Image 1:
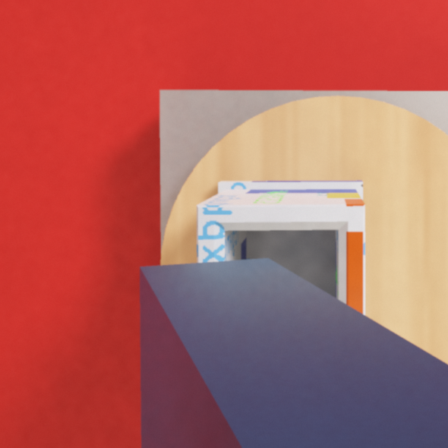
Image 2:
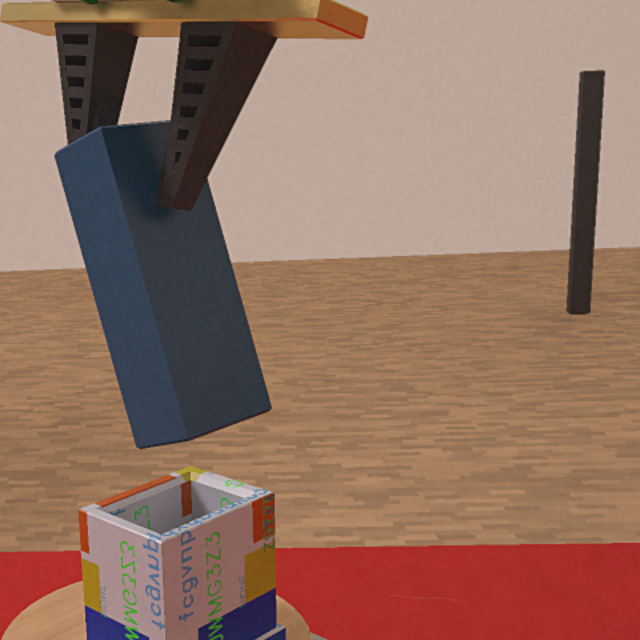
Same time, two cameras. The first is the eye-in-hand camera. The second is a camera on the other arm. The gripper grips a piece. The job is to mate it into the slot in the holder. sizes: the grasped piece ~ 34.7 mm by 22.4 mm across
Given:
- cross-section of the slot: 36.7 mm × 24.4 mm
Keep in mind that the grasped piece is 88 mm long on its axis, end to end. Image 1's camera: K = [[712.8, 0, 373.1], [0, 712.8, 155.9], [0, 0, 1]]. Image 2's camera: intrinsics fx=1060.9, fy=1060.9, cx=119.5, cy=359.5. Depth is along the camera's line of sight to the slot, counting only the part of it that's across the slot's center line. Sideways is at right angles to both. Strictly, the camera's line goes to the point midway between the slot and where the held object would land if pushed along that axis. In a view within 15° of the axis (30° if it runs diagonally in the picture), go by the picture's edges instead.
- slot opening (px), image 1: (281, 317)
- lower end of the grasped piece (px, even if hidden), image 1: (205, 358)
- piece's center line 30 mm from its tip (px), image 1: (244, 419)
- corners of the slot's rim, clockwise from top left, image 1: (223, 231), (338, 230), (339, 400), (224, 403)
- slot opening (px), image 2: (177, 500)
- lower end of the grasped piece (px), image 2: (205, 430)
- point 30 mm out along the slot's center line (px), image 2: (173, 405)
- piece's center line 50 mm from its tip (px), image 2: (158, 262)
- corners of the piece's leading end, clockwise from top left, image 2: (141, 449), (220, 420), (269, 411), (189, 441)
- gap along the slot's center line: 25 mm
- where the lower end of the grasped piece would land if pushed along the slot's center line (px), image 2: (208, 509)
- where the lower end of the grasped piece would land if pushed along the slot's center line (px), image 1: (225, 322)
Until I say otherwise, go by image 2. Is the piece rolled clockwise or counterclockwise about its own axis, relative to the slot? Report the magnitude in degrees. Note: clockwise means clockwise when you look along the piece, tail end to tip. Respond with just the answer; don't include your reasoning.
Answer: 0°
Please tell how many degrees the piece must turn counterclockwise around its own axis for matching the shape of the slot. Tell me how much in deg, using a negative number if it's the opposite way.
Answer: 0
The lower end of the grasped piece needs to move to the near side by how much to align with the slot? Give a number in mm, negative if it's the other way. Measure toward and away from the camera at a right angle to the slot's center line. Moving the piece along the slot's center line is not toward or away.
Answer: -8
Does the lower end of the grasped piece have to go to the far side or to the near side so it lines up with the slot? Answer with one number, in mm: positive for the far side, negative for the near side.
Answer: 8
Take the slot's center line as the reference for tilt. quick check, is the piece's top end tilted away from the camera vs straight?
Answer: yes
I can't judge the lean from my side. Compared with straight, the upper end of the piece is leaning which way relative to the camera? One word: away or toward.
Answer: away
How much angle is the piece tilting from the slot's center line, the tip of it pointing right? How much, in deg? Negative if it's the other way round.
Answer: 14
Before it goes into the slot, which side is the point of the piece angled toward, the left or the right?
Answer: It's angled toward the right.
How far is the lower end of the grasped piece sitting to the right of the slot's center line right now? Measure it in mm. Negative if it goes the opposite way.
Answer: 9
